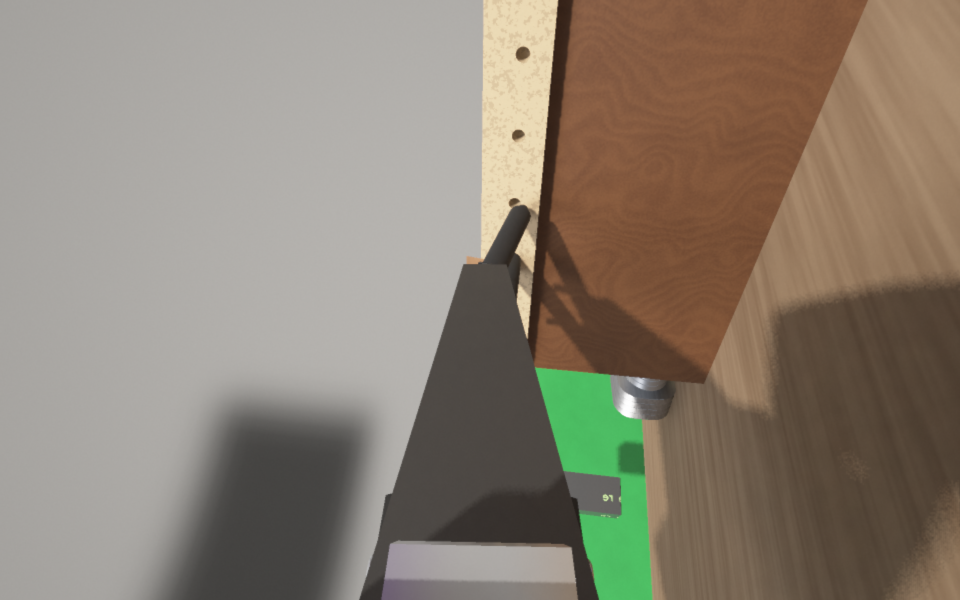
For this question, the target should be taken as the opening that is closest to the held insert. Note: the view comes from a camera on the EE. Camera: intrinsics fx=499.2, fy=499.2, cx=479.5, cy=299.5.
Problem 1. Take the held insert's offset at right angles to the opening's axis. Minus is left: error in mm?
3.5 mm
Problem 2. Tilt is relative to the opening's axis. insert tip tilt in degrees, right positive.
10.2
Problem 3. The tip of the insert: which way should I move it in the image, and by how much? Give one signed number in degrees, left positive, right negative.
10.2°
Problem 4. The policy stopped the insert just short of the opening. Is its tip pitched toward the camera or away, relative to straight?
Its tip is pitched toward the camera.
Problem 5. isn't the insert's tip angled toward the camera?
yes
